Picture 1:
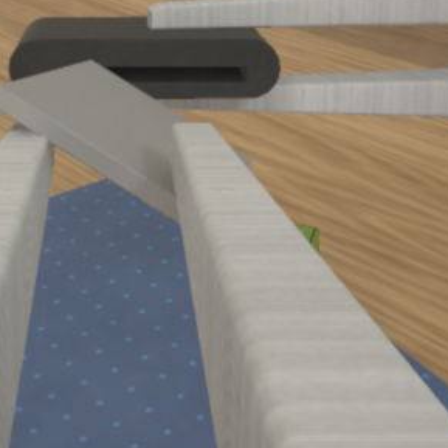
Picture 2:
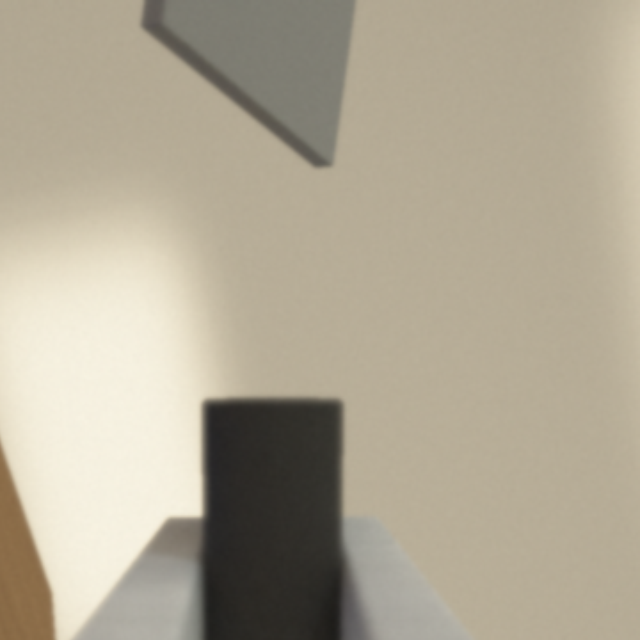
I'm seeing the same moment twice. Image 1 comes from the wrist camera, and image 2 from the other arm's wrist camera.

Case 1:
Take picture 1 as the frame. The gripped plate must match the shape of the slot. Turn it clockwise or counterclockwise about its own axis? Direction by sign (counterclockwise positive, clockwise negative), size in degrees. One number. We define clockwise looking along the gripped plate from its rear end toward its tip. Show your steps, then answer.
Across its tip, its midline runs from [87, 65] to [247, 165]
Matched to the slot, that would run from [74, 113] to [262, 117]
So it's rolled about 31° clockwise
=> 31

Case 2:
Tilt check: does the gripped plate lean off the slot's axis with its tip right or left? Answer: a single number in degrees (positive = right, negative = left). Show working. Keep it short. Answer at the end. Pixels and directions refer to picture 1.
Tip at [167, 115]
50 mm back along its center line: [142, 145]
If it were straight, that would be at [183, 186]
The difference has a component of 41.8 px left
At about 6.03 px/mm, that's 41.8 / 6.03 = 6.9 mm
Its rear end leans asin(6.9 / 50) = 8° that way, so its tip points right
=> 8

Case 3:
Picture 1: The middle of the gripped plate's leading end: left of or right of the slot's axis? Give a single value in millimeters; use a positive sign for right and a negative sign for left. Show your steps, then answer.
Tip at [167, 115], slot at [164, 74]
Gap along the axis ≈ 36.2 mm
Pushed straight in, it lands at [159, 81]
Its miss has a component of 5.0 px left
Scale that way ≈ 4.0 px/mm
Offset = 5.0 / 4.0 = 1.2 mm
=> -1.2

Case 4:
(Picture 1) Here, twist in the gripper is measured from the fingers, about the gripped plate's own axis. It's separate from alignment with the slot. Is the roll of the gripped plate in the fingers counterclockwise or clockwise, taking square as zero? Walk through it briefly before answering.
Across its tip, its midline runs from [87, 65] to [247, 165]
Square in the fingers, that would run from [74, 114] to [262, 116]
So it's rolled about 31° clockwise
=> clockwise

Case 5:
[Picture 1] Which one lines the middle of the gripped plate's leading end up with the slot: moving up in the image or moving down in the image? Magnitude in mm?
up, 1.7 mm

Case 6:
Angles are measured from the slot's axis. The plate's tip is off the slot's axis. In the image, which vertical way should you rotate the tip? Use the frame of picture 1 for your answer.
Up

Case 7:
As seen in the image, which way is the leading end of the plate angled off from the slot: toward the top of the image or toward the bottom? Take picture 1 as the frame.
bottom

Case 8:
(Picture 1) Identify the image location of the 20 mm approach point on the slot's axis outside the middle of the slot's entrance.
[169, 91]

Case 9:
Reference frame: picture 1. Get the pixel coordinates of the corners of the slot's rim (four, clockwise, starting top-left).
[81, 66], [248, 66], [247, 82], [81, 82]

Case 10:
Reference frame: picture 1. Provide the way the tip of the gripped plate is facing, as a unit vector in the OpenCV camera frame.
[0.14, -0.12, 0.98]

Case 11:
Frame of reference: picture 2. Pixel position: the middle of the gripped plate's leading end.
[248, 106]

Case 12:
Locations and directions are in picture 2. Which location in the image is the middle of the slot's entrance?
[262, 401]

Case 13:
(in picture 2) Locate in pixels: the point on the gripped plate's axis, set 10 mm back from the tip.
[259, 27]

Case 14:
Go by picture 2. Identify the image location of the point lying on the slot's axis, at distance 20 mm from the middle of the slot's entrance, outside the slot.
[261, 238]

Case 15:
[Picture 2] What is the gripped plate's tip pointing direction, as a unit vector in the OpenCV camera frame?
[-0.14, 0.99, -0.04]

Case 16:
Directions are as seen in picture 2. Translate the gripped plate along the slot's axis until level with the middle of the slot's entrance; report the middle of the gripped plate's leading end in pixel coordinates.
[248, 401]

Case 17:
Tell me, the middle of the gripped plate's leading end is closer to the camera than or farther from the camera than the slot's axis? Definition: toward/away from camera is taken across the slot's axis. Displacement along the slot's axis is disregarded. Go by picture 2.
farther

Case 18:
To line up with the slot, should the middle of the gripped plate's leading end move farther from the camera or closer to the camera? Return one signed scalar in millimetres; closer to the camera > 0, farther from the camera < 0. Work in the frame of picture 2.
1.3

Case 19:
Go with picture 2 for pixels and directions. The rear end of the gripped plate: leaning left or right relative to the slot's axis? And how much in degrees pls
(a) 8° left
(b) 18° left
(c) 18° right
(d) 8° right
d

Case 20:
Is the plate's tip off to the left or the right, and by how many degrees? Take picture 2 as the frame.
The left, 8°

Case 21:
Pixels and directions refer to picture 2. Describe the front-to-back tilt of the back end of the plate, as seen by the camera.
Leaning away from the camera

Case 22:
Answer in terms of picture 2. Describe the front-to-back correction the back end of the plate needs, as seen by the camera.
Leaning toward the camera

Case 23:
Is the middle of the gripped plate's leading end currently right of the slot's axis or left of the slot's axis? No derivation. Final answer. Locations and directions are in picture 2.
left

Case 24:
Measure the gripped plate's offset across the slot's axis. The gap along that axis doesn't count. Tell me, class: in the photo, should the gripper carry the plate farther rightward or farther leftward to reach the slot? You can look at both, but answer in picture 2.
It should carry it farther rightward.
